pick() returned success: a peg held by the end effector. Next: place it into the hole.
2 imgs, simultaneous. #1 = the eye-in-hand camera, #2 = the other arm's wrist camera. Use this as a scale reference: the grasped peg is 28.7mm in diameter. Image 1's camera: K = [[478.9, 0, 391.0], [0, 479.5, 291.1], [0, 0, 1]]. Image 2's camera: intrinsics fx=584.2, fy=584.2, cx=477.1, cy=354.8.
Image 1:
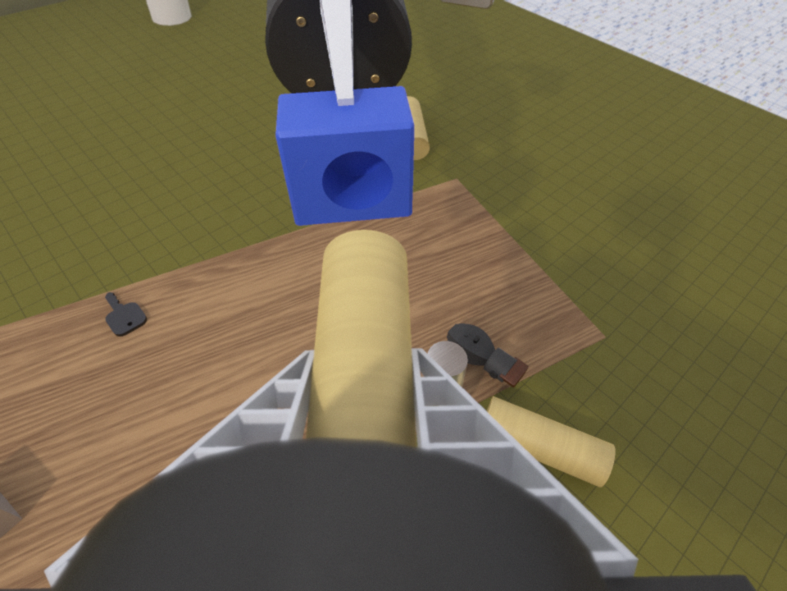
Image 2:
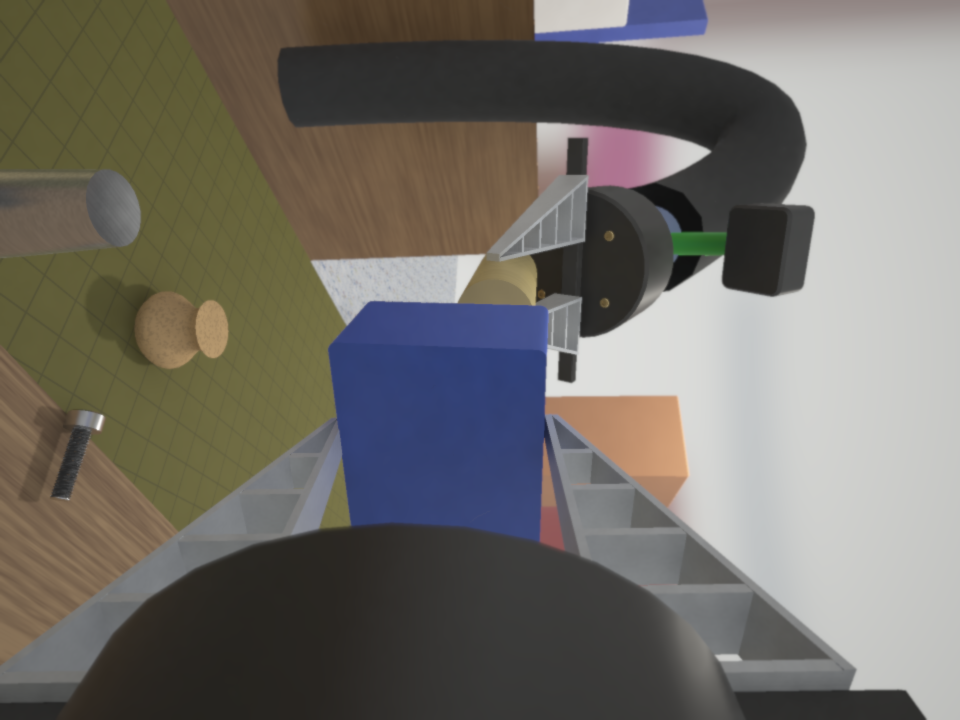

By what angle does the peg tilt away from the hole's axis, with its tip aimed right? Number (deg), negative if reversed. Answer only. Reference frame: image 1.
5.4
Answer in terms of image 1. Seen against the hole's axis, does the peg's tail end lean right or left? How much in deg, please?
Left, 5.4°
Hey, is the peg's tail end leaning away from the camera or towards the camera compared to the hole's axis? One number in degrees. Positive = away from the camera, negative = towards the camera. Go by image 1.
0.8
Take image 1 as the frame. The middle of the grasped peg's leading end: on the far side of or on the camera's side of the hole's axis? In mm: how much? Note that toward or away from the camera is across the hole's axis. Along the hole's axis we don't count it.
Camera's side, 6 mm
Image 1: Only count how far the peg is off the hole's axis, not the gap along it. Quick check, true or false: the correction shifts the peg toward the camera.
False
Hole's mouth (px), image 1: (357, 182)
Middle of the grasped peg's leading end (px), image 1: (365, 260)
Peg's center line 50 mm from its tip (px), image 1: (362, 392)
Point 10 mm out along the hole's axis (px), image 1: (359, 197)
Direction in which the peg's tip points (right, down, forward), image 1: [-0.02, -0.78, 0.63]
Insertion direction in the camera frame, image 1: [-0.11, -0.76, 0.64]
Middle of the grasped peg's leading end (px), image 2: (494, 319)
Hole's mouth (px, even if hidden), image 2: (454, 382)
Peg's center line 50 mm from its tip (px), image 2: (503, 288)
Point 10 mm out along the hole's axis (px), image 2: (460, 366)
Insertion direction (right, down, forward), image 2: [-0.12, 0.41, -0.90]
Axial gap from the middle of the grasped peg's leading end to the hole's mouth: 51 mm
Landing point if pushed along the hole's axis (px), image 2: (476, 384)
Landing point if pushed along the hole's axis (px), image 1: (355, 170)
